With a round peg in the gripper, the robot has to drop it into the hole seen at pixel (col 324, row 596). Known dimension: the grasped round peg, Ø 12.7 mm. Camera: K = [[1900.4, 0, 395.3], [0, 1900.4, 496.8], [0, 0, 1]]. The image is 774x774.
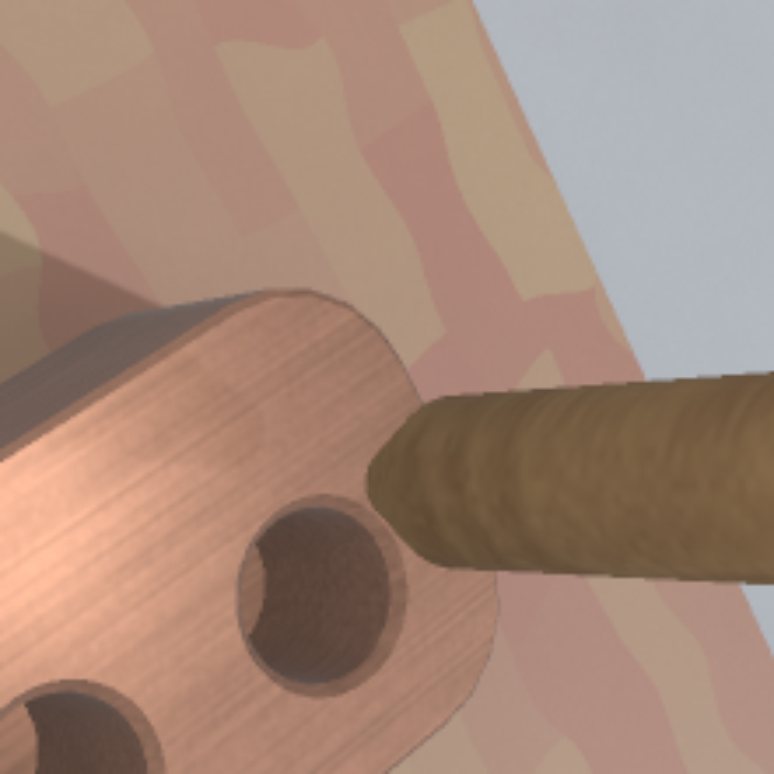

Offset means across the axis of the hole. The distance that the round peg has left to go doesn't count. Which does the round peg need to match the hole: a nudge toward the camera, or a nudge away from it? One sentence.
It needs a nudge toward the camera.
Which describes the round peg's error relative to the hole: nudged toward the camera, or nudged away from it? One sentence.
It's nudged away from the camera.
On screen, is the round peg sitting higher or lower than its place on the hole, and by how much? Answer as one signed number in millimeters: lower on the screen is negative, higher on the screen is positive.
+9 mm
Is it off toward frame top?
Yes
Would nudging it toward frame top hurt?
Yes
